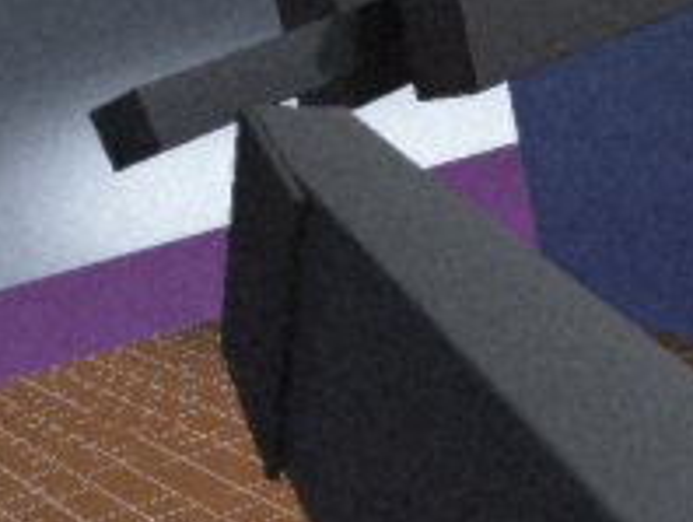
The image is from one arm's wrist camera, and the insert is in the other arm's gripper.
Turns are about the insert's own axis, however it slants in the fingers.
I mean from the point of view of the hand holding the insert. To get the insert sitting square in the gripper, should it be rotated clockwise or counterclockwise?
Counterclockwise

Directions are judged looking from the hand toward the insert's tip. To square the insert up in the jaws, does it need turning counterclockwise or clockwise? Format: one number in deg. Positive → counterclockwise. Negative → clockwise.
+15
